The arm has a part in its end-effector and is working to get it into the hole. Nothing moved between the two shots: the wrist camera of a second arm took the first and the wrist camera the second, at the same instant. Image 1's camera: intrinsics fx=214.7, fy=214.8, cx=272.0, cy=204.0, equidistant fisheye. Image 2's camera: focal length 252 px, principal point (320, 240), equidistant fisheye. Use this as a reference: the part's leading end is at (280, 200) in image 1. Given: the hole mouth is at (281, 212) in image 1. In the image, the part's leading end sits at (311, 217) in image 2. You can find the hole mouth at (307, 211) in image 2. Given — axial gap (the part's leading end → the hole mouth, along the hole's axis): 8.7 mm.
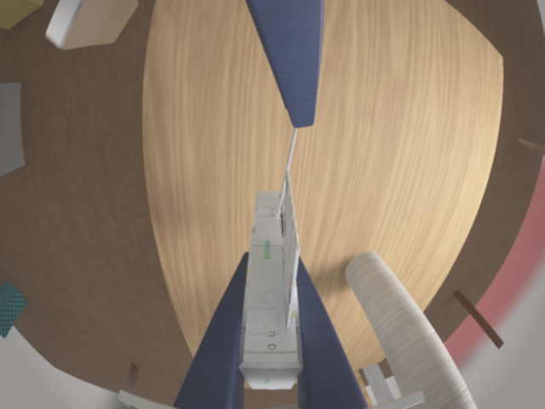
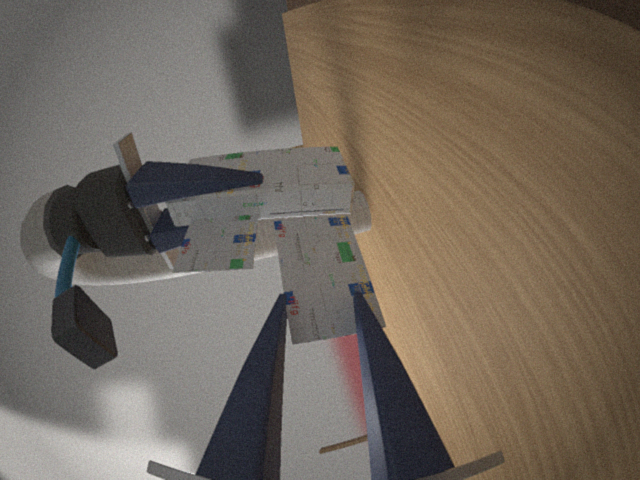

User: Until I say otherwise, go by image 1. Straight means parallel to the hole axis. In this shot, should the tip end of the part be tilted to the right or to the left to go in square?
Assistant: It should be tilted to the right.
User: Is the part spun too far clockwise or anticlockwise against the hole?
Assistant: clockwise
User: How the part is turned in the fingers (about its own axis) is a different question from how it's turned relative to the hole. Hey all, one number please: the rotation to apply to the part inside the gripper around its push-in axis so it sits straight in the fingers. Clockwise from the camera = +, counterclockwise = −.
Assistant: -10°
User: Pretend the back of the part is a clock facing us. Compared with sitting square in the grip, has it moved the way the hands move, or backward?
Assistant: It has moved the way the hands move, 10°.
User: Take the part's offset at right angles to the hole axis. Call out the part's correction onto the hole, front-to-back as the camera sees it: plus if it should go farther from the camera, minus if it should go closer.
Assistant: -2 mm
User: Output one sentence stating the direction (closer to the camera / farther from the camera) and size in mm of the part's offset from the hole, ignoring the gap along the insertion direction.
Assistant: The part is 2 mm farther from the camera.
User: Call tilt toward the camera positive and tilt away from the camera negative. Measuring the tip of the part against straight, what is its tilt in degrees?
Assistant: +6°
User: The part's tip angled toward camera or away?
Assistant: toward
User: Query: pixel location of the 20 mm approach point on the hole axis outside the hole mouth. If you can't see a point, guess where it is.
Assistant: (282, 188)
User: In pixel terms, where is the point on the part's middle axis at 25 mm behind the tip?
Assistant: (287, 168)
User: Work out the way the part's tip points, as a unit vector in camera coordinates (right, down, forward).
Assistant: [-0.17, 0.87, 0.45]
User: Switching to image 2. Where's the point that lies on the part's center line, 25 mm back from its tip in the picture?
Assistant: (318, 245)
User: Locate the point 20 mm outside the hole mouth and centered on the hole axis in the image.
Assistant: (309, 229)
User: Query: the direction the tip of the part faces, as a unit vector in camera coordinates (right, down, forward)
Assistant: [-0.21, -0.79, 0.58]
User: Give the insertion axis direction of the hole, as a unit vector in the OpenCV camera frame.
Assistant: [-0.11, -0.68, 0.72]
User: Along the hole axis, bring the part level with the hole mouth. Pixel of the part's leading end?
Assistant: (310, 210)
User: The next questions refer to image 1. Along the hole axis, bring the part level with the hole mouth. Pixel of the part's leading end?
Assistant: (280, 210)
